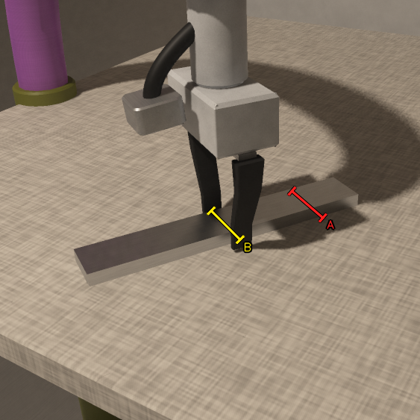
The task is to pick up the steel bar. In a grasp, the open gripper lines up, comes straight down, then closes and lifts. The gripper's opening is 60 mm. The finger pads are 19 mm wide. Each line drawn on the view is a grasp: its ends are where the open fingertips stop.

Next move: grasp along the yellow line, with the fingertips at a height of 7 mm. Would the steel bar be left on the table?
No.
